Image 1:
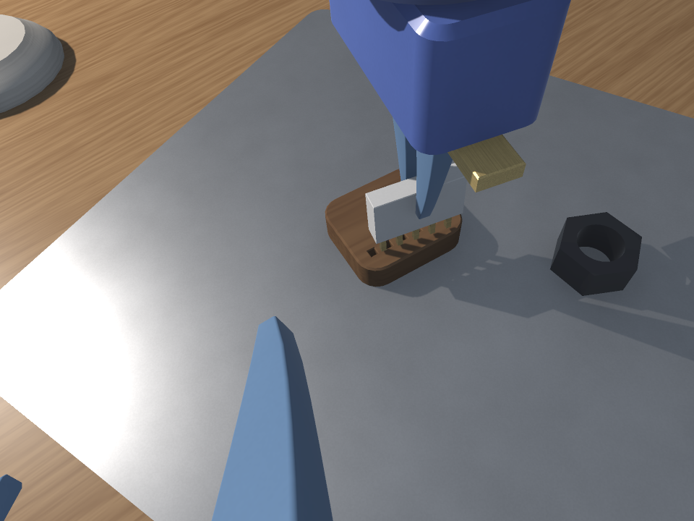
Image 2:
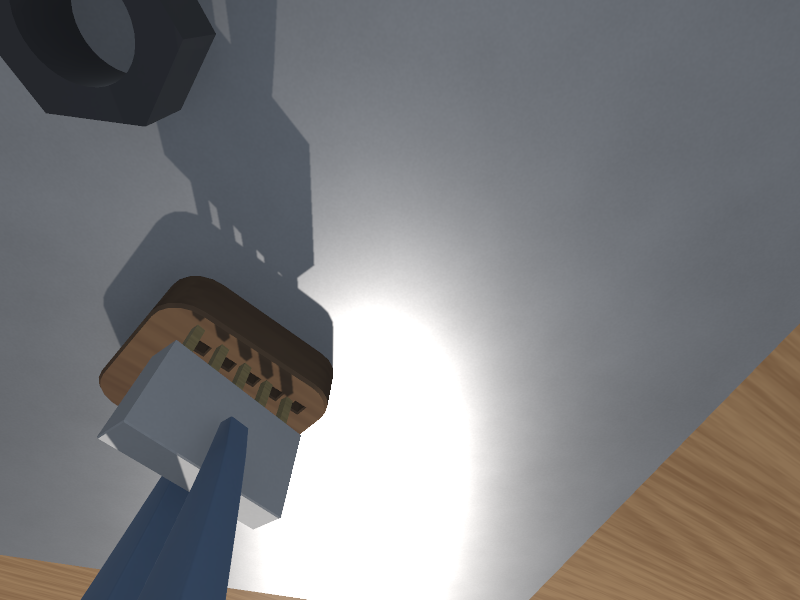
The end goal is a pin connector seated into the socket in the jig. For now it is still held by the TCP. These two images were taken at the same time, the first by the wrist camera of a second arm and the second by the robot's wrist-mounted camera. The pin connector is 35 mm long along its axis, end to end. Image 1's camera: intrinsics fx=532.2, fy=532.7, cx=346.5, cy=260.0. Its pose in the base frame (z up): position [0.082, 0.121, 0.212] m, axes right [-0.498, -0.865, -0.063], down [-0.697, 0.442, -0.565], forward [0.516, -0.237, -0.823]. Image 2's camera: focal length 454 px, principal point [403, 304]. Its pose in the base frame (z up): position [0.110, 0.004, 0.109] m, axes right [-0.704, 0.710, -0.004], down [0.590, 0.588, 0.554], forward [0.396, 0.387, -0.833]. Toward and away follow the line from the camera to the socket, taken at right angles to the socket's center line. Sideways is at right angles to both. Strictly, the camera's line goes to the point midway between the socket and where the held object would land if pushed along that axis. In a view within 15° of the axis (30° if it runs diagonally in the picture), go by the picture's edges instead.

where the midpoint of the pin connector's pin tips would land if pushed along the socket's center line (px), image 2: [247, 363]
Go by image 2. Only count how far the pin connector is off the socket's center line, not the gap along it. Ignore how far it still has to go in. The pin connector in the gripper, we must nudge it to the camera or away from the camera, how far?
Away from the camera, 5.5 mm.
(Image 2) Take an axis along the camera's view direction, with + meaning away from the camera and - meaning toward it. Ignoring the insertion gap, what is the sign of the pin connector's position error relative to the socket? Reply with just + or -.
-
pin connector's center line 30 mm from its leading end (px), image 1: [416, 192]
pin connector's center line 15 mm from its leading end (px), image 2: [227, 409]
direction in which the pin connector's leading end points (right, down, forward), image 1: [0.09, 0.58, 0.81]
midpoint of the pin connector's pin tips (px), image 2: [245, 367]
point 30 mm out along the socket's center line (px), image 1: [404, 193]
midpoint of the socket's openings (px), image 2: [250, 379]
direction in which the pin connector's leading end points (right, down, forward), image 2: [0.02, -0.58, 0.81]
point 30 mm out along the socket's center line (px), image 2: [213, 470]
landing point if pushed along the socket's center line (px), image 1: [415, 239]
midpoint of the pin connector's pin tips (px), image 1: [415, 237]
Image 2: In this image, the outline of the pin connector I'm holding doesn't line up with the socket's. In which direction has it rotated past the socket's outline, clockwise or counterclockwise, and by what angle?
Clockwise, 9°.
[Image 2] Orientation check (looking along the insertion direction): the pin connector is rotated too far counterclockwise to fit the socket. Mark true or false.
False
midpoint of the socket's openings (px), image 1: [402, 236]
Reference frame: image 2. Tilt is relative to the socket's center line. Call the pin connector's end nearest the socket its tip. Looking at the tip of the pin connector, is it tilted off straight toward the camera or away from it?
Toward
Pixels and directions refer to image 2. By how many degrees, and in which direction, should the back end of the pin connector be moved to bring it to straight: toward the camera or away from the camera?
2°, toward the camera
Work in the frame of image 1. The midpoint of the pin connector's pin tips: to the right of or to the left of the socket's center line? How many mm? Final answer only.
right, 5.9 mm
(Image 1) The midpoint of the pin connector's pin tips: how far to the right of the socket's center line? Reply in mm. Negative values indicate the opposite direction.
5.9
